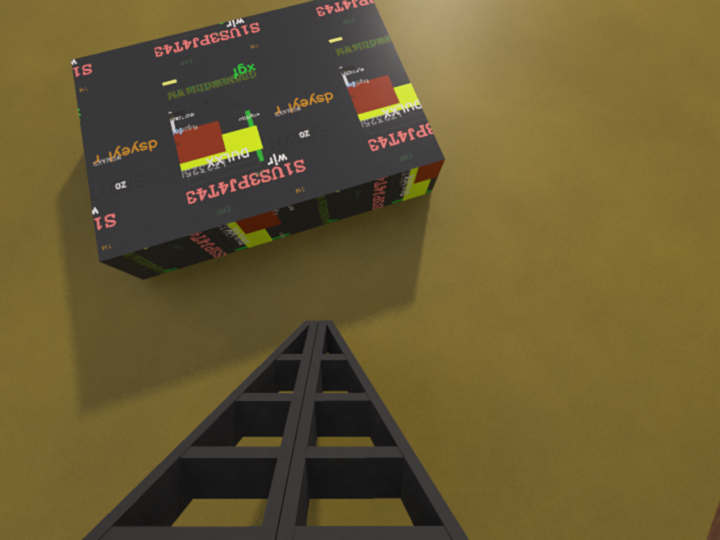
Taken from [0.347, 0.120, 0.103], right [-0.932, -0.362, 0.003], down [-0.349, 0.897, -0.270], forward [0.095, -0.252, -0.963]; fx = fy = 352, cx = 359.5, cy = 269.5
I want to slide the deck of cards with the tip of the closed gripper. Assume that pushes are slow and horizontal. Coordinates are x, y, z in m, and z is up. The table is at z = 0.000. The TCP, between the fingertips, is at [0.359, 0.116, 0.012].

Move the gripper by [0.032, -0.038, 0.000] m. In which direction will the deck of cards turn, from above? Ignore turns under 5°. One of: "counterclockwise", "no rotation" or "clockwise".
no rotation
